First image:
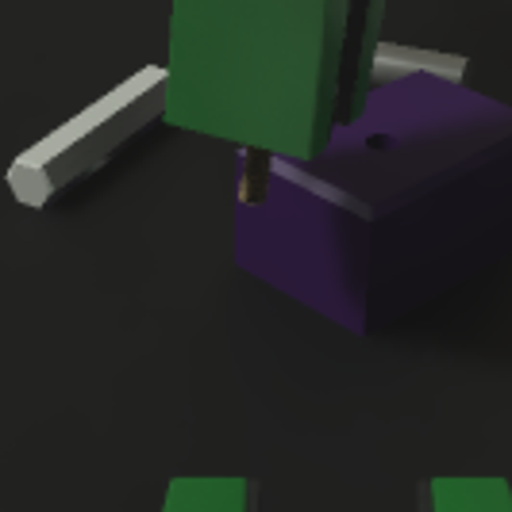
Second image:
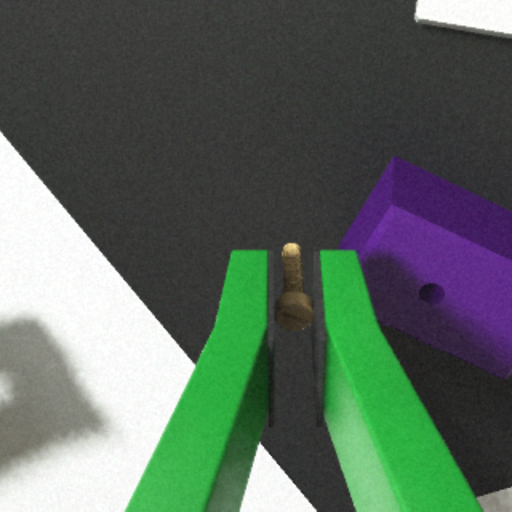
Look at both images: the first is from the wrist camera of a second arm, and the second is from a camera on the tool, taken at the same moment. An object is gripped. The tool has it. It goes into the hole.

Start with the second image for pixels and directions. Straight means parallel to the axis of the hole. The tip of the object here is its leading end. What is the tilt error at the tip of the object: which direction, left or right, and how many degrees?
Left, 9°
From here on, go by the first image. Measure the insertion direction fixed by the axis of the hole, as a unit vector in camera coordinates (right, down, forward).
[-0.03, 0.85, 0.52]
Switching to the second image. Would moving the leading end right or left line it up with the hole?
right
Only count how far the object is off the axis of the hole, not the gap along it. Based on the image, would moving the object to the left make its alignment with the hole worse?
Yes
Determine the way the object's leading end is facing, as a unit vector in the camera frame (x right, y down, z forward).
[0.00, -0.50, 0.87]
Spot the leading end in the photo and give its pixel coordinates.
(292, 249)
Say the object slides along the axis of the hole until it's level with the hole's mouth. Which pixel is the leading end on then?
(293, 241)
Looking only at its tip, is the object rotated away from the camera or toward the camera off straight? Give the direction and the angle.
Toward the camera, 3°
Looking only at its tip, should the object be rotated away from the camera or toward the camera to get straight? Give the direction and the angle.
Away from the camera, 3°
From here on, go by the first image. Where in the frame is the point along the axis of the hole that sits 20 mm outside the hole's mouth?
(390, 26)
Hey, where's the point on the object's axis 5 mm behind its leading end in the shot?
(256, 168)
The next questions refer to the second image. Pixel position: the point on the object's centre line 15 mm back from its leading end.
(293, 298)
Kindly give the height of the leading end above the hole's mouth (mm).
3.0
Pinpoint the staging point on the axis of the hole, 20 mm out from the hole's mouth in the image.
(433, 359)
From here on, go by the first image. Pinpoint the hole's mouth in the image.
(382, 142)
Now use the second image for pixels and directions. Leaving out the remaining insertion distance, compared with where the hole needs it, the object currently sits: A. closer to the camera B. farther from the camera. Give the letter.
A
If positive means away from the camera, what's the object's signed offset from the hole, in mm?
-9.2 mm
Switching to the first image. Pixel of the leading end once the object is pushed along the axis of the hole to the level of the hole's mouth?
(251, 217)
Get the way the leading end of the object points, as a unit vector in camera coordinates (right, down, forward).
[-0.14, 0.91, 0.40]
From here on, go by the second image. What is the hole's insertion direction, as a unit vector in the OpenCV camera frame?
[0.16, -0.45, 0.88]
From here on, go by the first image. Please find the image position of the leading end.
(252, 200)
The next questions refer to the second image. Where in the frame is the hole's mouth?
(431, 293)
